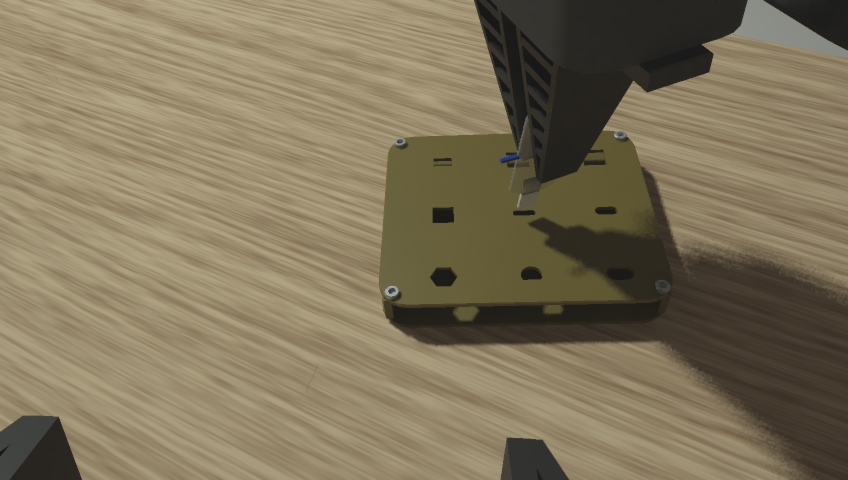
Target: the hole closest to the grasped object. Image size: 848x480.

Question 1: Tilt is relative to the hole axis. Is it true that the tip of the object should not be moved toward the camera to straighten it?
No

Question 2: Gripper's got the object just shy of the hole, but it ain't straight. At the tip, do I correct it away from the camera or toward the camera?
Toward

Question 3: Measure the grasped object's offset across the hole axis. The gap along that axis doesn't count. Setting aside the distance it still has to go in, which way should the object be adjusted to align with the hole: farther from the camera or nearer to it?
Farther

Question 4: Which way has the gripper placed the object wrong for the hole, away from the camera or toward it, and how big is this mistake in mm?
Toward the camera, 1.6 mm.

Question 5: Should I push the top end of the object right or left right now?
Left

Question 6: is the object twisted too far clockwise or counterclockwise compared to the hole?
counterclockwise

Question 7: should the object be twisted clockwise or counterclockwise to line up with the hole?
clockwise

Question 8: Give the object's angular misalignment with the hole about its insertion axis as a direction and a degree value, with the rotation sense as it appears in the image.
anticlockwise 22 deg
